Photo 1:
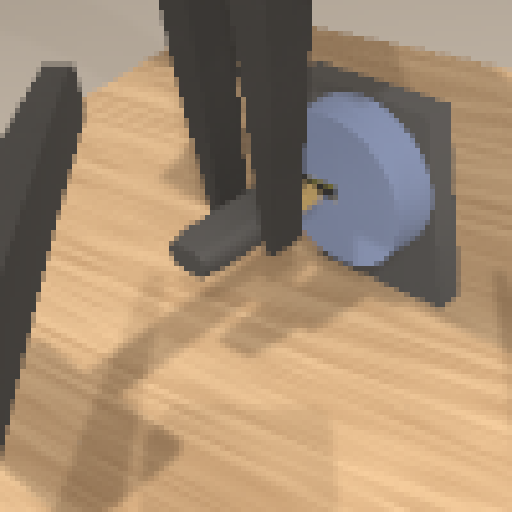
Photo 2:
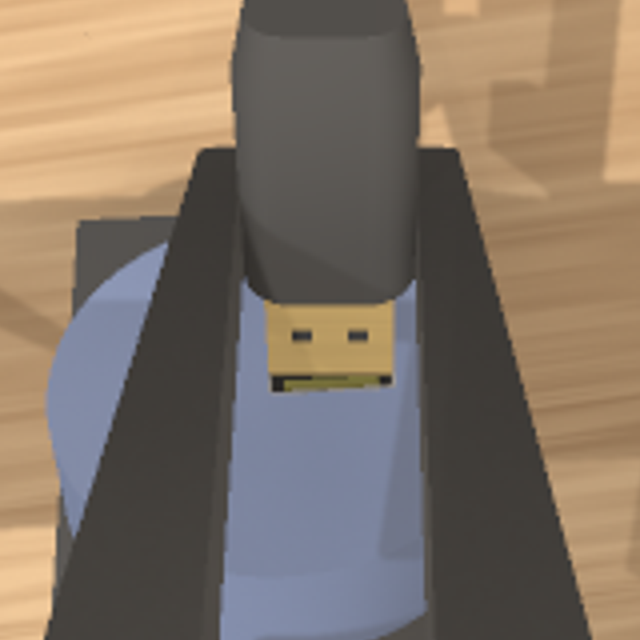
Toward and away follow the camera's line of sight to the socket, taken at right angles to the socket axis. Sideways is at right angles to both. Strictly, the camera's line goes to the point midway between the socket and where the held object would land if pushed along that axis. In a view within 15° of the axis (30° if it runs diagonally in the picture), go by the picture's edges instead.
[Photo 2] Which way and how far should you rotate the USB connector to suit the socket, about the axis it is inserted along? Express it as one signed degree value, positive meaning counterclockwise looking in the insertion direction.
+4°
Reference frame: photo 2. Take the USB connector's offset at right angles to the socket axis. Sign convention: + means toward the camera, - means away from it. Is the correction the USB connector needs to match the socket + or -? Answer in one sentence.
The correction is -.
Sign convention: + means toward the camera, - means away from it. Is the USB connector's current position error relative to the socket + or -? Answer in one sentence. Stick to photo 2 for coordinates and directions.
The error is +.
